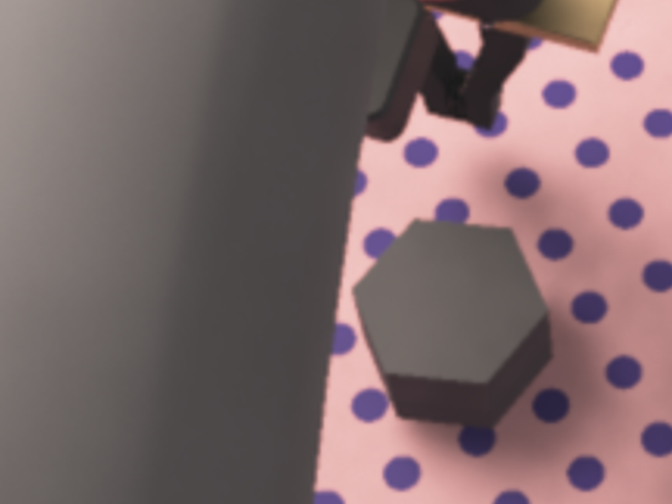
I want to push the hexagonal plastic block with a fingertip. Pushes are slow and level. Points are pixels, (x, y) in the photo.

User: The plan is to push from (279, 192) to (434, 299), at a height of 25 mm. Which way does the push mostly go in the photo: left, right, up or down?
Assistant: right

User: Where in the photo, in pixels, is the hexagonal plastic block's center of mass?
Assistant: (453, 323)

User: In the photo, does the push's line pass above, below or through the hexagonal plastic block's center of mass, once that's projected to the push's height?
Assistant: Through it

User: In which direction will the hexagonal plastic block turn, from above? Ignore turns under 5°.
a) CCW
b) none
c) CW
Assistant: b
